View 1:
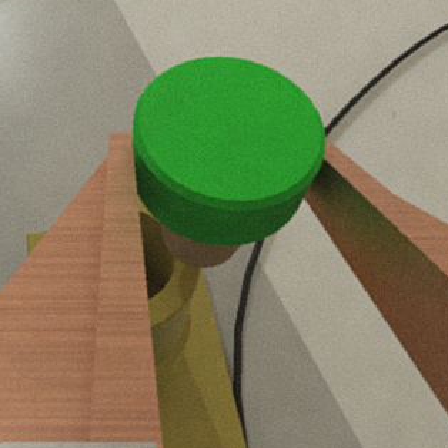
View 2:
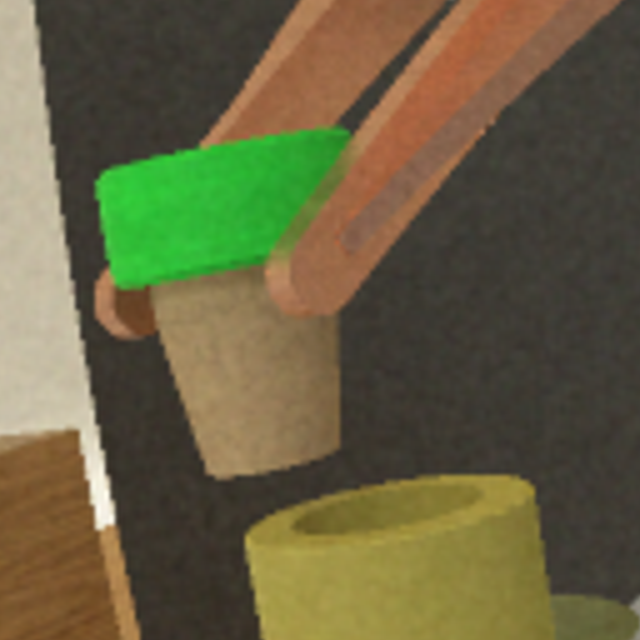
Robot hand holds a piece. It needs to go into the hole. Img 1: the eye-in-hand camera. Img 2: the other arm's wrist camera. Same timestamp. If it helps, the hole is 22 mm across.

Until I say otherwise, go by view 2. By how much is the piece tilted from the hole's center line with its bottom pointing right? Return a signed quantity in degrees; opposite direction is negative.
1

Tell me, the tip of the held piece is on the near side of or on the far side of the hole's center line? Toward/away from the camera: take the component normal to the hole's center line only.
far side

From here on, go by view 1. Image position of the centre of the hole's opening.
[123, 254]

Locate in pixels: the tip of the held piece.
[200, 231]

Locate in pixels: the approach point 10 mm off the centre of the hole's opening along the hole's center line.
[123, 233]

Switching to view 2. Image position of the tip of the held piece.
[274, 458]

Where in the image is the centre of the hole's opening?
[388, 508]

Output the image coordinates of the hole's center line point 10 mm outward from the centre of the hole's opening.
[373, 420]

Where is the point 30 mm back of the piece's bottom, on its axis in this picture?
[230, 203]

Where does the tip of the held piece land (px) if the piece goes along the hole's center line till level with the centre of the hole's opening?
[283, 510]

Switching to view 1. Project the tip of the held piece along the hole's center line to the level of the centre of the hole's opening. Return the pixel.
[196, 244]

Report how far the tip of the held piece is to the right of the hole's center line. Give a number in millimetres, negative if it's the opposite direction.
15.0

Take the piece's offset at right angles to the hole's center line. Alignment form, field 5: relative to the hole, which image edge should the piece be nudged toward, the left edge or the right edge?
Left edge

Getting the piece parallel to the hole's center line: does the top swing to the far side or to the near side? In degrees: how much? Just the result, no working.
near side, 1 degree
